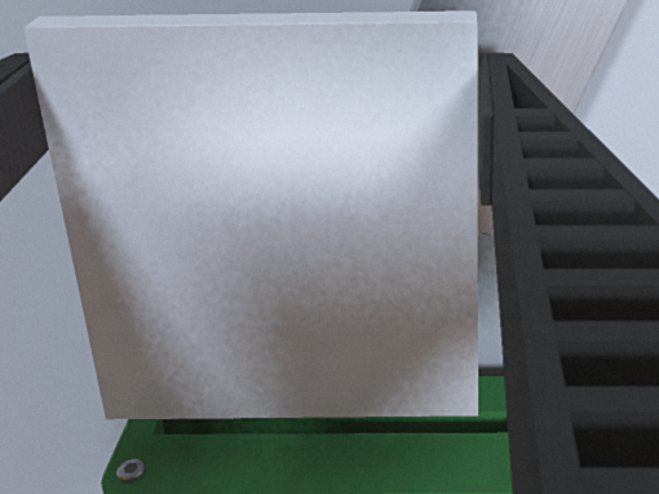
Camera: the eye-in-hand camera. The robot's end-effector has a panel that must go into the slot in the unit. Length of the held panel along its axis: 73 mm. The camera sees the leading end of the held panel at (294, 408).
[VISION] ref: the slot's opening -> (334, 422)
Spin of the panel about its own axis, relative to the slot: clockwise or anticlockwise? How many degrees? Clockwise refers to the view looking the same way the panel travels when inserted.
0°
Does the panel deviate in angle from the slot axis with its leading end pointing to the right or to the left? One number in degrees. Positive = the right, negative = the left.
1
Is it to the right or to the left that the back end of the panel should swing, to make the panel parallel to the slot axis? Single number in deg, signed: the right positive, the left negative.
1
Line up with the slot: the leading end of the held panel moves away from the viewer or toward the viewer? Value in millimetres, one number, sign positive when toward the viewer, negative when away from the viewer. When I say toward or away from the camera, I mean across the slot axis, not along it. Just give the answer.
-3.7
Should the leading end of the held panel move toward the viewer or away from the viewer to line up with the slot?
away
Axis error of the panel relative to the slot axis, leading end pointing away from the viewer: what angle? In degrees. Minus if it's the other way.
0
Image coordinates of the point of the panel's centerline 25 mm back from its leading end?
(281, 291)
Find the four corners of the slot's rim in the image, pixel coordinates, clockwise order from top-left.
(161, 412), (509, 411), (511, 432), (152, 434)
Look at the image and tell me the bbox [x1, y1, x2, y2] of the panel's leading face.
[105, 396, 478, 420]
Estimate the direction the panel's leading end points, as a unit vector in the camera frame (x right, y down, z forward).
[0.01, 0.92, 0.39]
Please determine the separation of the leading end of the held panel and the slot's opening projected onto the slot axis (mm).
7.9
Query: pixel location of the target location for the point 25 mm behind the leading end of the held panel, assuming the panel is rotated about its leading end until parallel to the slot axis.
(284, 291)
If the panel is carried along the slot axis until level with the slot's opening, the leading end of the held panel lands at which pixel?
(297, 442)
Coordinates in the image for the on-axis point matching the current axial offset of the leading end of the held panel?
(331, 389)
